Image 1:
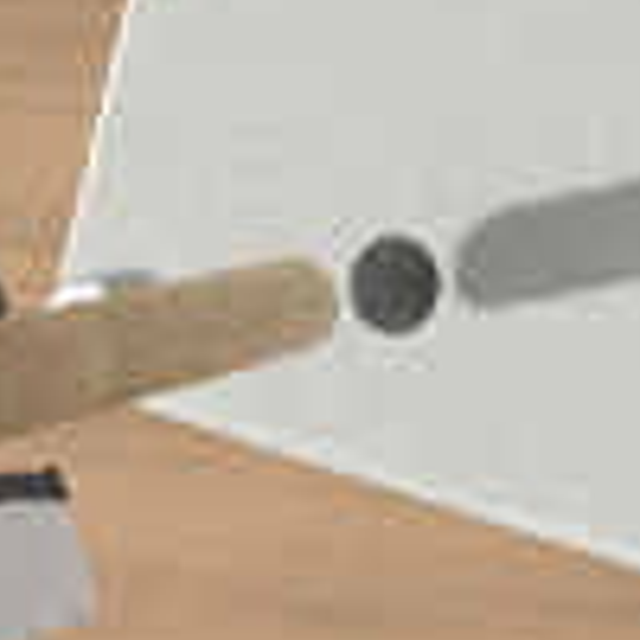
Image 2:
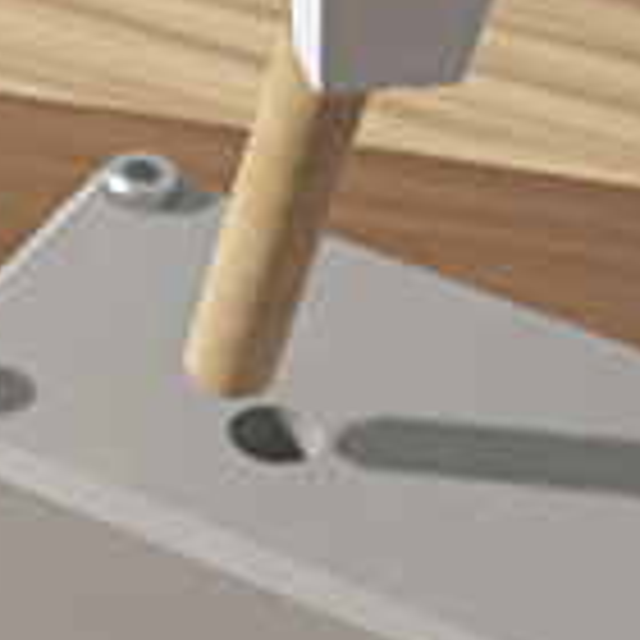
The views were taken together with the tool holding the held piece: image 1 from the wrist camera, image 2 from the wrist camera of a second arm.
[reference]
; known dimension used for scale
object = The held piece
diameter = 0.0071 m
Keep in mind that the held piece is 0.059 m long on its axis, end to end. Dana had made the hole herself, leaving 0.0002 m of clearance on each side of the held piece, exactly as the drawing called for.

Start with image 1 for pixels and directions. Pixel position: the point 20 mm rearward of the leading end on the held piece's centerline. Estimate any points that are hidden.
(153, 340)
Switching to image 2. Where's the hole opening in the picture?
(274, 434)
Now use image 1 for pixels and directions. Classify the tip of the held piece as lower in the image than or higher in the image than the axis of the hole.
Lower
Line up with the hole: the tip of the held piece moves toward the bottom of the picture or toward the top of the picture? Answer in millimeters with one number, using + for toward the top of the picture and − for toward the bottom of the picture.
1.8
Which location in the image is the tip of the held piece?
(297, 303)
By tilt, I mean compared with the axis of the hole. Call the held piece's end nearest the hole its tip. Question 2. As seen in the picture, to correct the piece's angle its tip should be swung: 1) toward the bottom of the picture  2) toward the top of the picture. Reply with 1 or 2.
1
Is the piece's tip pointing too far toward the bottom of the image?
No
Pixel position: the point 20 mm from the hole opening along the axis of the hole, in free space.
(236, 273)
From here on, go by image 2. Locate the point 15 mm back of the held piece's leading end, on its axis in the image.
(272, 233)
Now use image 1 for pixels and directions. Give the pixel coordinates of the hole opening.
(394, 284)
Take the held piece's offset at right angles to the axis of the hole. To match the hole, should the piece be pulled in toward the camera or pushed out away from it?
Pulled in
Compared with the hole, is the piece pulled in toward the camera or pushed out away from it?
Pushed out
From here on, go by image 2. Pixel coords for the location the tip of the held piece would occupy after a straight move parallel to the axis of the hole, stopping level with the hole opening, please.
(217, 434)
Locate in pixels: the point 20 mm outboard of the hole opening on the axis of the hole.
(316, 221)
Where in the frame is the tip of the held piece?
(228, 373)
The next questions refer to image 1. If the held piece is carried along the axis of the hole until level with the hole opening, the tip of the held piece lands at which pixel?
(342, 305)
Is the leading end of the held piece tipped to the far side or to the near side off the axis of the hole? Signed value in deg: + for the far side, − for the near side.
6.4
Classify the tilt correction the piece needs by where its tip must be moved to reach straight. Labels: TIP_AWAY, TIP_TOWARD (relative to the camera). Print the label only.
TIP_TOWARD
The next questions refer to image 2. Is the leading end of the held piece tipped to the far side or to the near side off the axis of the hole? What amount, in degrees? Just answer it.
Far side, 9.0°
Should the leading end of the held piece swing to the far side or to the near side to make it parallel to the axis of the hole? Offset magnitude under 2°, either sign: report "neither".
Near side
